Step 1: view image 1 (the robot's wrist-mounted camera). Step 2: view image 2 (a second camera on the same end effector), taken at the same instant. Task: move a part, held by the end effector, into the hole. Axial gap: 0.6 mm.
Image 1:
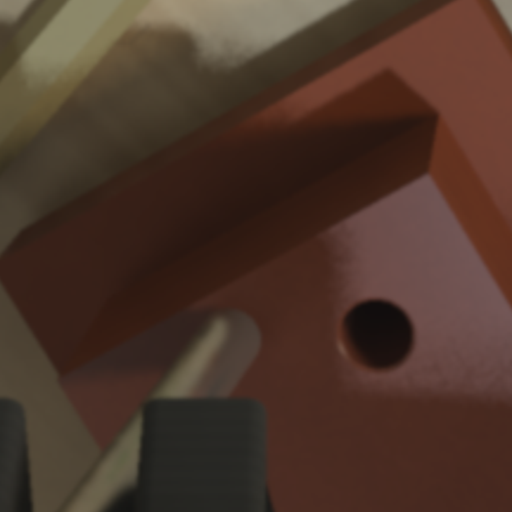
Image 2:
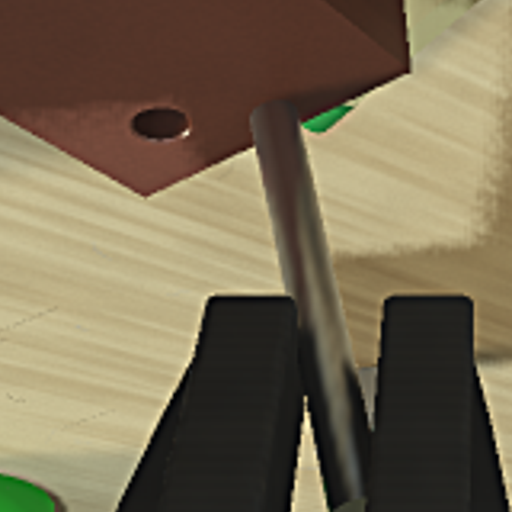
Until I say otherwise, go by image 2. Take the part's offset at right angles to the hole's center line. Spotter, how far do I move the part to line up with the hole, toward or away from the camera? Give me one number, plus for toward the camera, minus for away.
-2.4 mm

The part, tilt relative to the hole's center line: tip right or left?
left

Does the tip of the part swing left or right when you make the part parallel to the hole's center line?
right

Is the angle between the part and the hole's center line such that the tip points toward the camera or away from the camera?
away

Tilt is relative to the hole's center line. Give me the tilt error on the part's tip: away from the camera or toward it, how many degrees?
Away from the camera, 4.4°

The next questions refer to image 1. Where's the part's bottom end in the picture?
(231, 337)

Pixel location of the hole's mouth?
(376, 335)

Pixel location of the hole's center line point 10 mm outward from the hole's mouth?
(367, 376)

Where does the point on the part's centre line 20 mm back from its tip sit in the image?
(159, 434)

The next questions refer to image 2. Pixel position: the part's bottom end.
(273, 115)

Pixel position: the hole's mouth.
(161, 125)

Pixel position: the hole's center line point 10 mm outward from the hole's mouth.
(159, 200)

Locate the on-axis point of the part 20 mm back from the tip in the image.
(304, 260)

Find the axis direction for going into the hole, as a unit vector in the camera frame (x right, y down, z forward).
[-0.12, -0.76, 0.64]

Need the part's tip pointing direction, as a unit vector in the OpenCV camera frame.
[-0.26, -0.70, 0.67]

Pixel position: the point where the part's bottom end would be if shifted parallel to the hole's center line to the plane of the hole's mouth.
(273, 111)

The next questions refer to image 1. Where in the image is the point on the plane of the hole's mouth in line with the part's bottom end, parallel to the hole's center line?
(232, 335)
